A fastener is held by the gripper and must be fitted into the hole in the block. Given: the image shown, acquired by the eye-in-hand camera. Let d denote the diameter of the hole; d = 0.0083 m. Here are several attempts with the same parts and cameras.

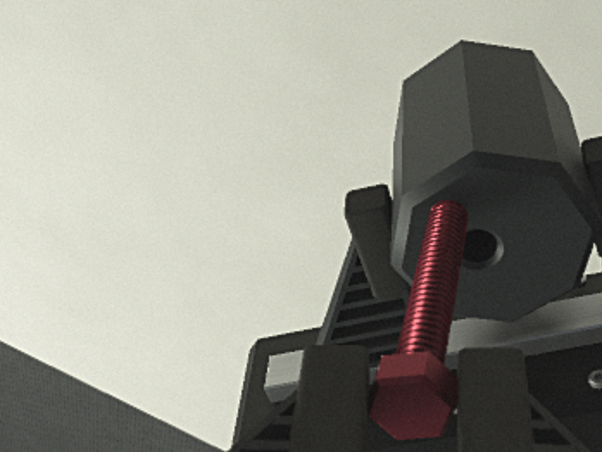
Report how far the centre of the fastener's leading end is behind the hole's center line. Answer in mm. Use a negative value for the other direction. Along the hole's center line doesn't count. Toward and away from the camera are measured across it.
-10
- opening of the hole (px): (477, 249)
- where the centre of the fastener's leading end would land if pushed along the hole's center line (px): (448, 211)

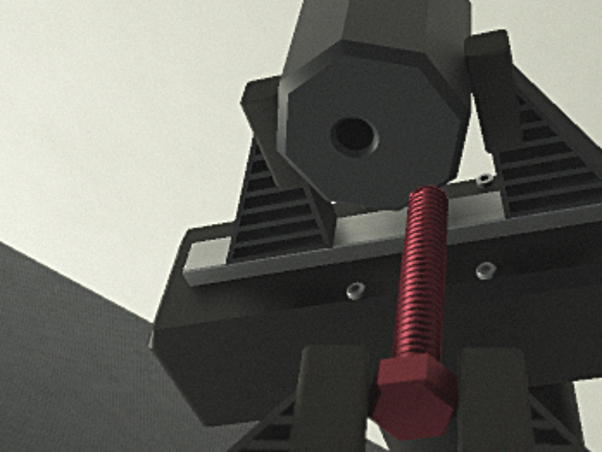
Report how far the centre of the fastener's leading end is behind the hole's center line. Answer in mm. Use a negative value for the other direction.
-5
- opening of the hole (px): (354, 137)
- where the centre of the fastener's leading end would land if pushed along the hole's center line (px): (433, 126)

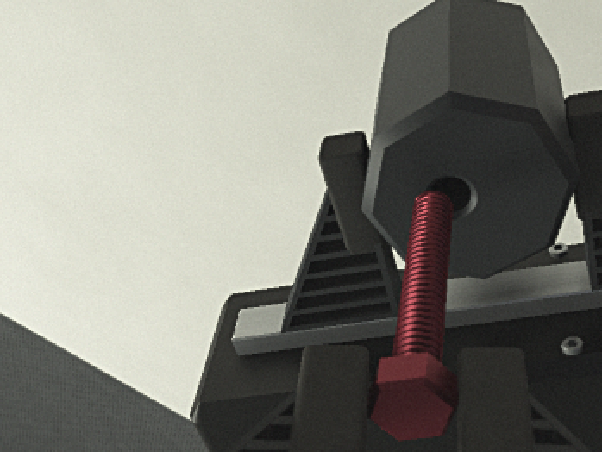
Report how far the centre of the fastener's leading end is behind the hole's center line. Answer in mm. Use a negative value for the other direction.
-1
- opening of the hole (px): (450, 197)
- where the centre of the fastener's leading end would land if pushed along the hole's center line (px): (433, 194)

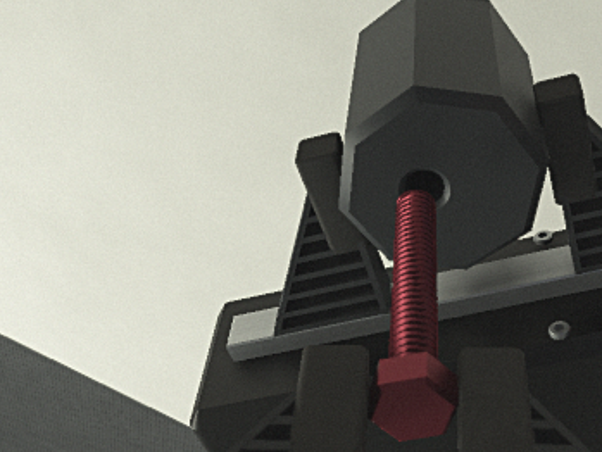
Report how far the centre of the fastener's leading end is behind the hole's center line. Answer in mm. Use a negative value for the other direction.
-1
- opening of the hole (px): (424, 190)
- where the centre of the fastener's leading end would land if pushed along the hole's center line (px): (416, 185)

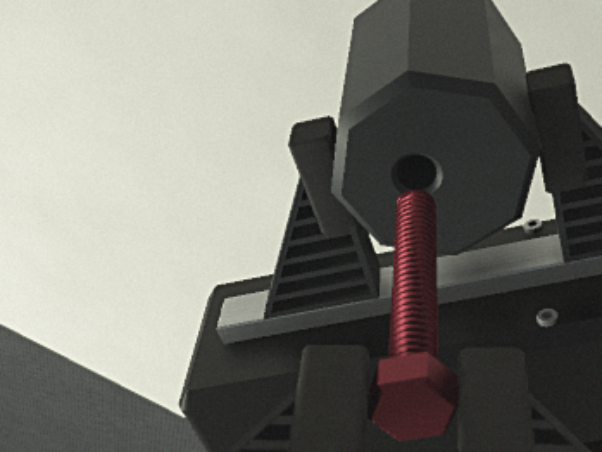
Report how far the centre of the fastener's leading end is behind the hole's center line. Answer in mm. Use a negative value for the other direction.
0
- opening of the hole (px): (416, 175)
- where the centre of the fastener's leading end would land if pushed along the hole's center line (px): (416, 175)

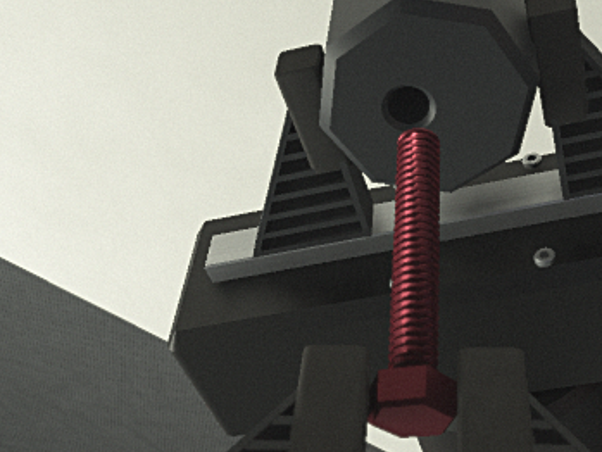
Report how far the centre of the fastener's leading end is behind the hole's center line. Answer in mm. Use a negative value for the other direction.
-2
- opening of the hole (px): (408, 108)
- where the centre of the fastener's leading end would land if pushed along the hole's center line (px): (419, 100)

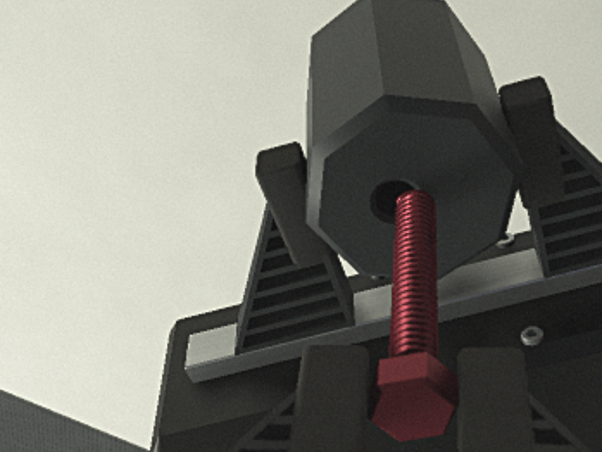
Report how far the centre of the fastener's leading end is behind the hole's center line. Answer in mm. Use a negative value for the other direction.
1
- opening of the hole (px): (396, 201)
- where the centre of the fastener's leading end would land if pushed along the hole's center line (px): (415, 201)

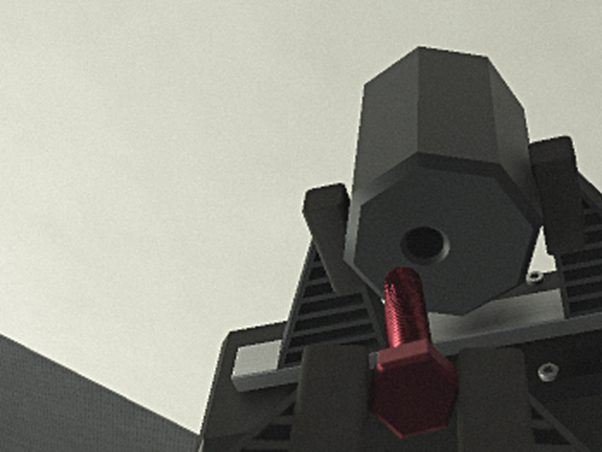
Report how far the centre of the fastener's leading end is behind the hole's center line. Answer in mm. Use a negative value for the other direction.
0
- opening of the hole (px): (425, 245)
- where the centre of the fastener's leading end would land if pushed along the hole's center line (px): (404, 246)
